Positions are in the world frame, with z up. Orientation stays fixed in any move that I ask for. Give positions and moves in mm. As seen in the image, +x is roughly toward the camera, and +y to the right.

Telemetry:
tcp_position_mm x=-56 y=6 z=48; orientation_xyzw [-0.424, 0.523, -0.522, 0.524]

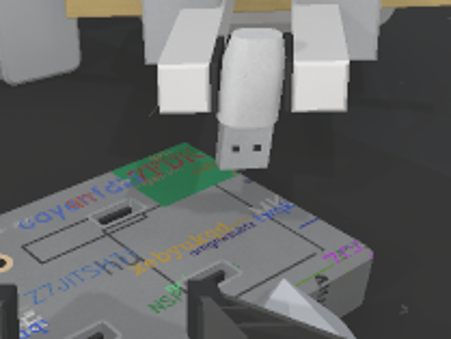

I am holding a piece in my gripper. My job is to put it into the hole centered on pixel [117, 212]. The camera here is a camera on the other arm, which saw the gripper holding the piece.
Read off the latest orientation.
[-0.424, 0.523, -0.522, 0.524]

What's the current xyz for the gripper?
x=-56 y=6 z=48
